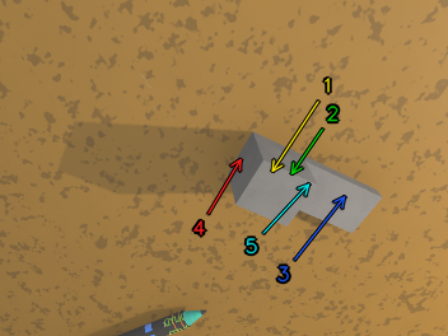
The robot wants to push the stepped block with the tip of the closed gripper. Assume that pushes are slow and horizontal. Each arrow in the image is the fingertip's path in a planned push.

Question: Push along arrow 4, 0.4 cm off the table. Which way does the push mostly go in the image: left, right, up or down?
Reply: up

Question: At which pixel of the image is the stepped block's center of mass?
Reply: (288, 183)

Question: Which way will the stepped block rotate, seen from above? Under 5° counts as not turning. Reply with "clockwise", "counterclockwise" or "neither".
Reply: clockwise
